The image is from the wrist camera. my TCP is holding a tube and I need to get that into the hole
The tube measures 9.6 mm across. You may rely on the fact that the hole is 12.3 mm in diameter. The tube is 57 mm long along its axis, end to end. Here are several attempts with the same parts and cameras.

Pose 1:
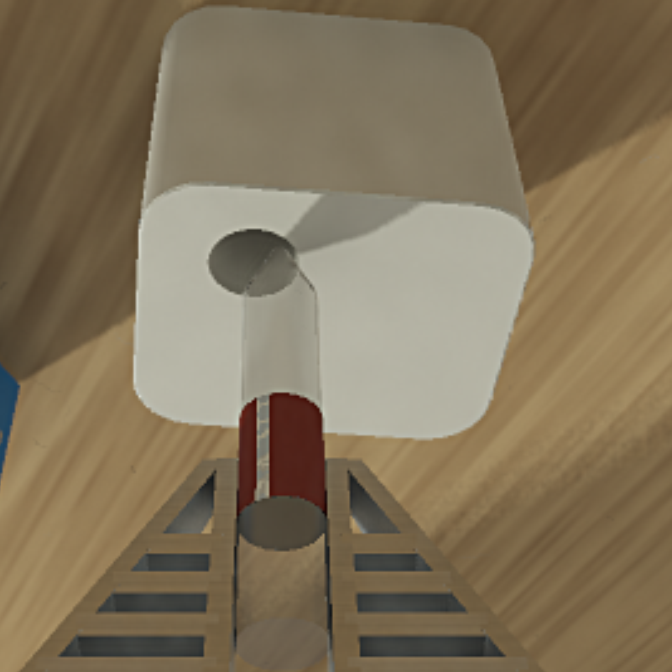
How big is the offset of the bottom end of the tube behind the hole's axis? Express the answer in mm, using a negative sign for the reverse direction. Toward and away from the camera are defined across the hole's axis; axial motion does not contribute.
-1.9
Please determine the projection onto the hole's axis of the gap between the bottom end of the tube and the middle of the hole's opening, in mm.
0.2

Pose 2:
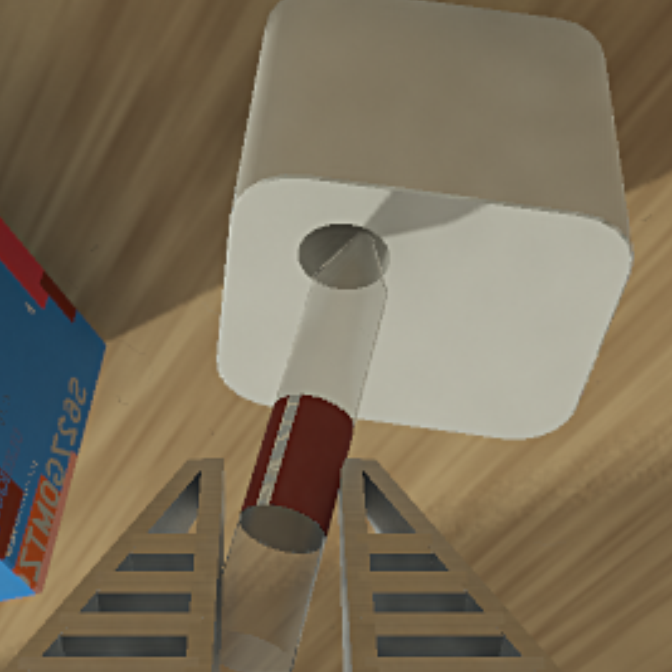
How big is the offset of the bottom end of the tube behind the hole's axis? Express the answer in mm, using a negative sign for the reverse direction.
-4.2
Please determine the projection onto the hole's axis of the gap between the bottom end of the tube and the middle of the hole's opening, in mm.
0.5

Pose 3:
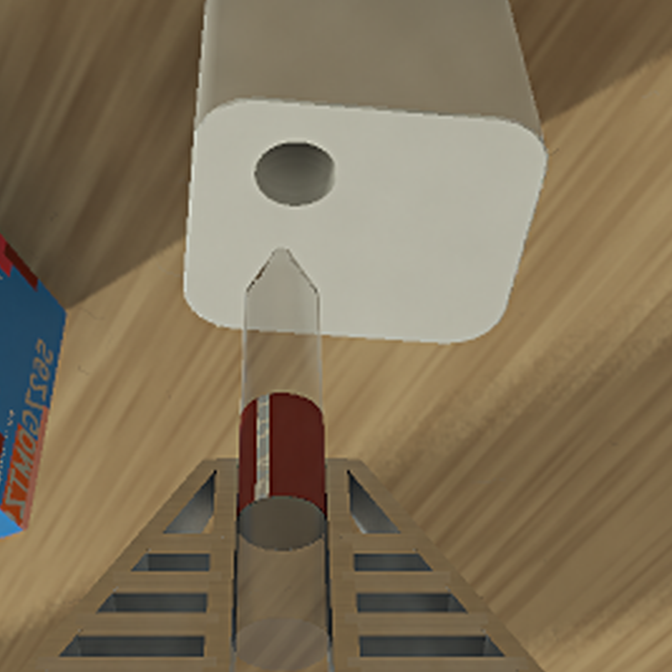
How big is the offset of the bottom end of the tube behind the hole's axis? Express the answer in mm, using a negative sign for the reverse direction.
-5.0
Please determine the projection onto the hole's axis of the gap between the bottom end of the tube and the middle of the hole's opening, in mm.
23.2

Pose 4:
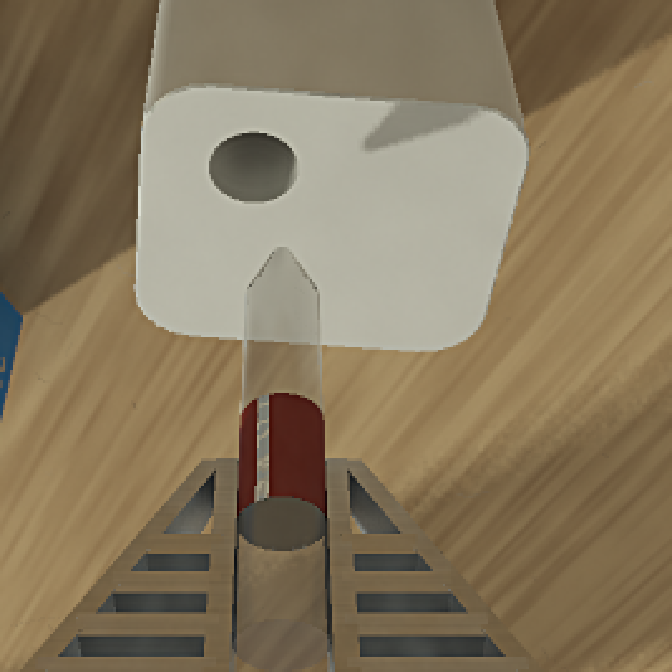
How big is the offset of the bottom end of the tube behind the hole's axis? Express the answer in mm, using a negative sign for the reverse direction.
5.5
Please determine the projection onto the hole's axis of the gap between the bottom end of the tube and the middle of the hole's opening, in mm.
11.0

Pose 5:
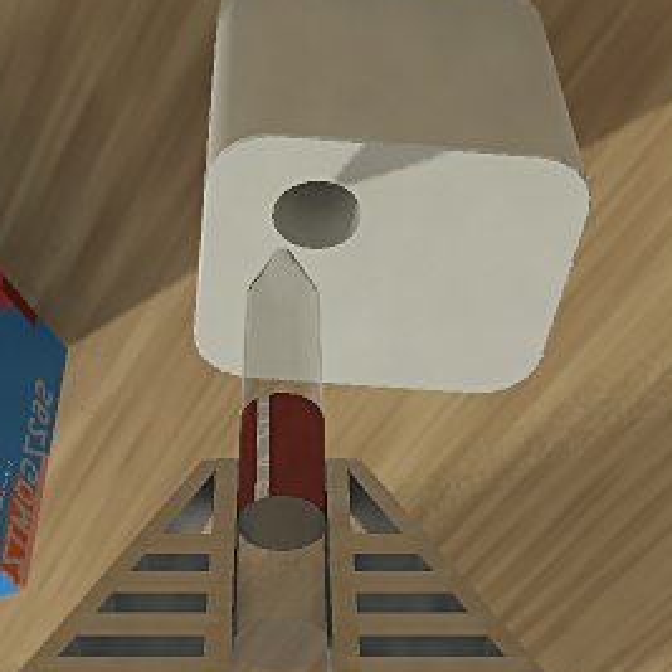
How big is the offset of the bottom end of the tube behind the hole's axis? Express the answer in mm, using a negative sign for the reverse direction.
0.2
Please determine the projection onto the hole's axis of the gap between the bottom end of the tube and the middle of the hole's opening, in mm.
7.5

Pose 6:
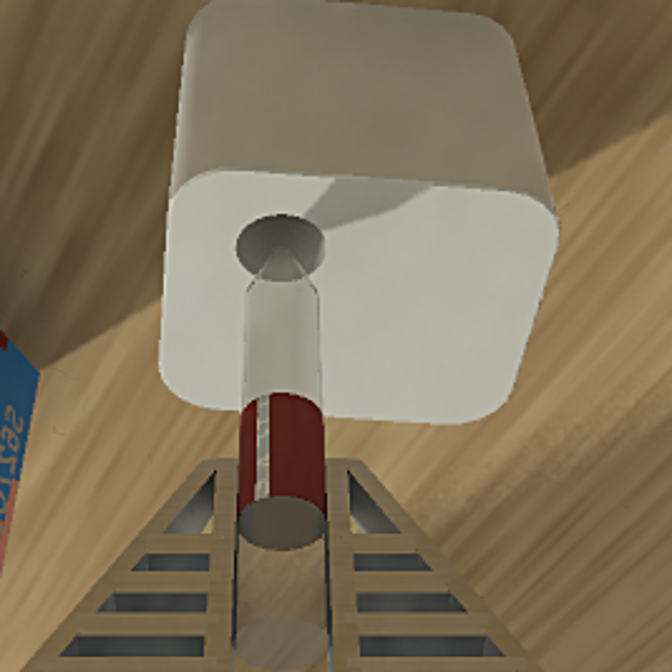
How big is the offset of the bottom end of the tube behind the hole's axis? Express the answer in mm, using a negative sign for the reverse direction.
-1.1
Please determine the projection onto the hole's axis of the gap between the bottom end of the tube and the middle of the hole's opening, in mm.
2.3

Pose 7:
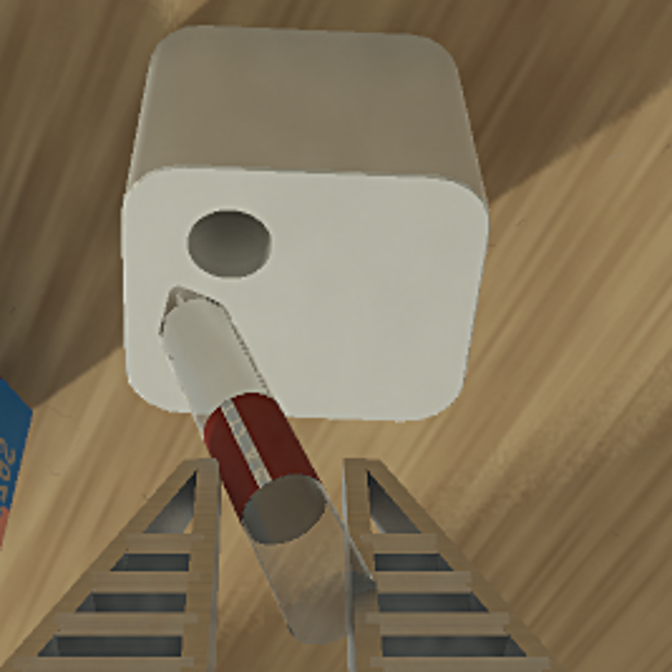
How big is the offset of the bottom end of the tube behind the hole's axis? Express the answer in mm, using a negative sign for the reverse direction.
-1.6
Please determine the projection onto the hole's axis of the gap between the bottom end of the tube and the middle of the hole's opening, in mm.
14.2

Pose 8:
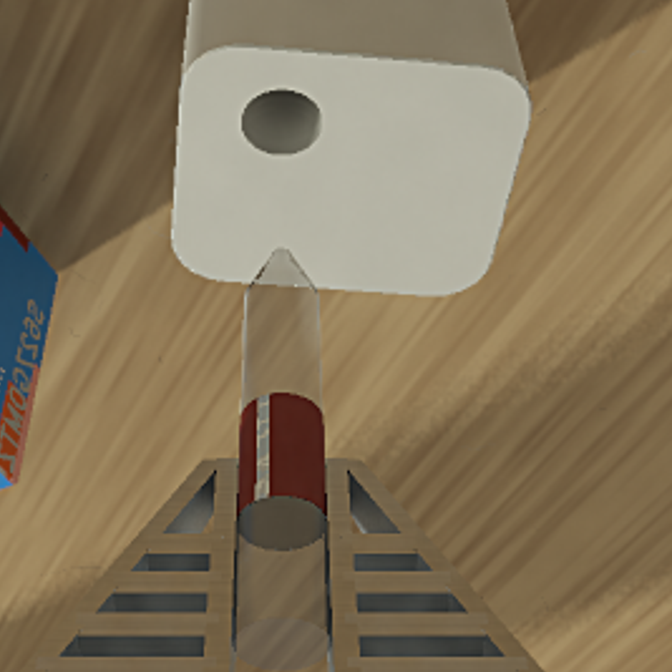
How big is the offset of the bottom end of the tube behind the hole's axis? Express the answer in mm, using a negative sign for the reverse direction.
0.0
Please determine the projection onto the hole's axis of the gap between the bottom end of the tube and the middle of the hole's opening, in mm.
29.4
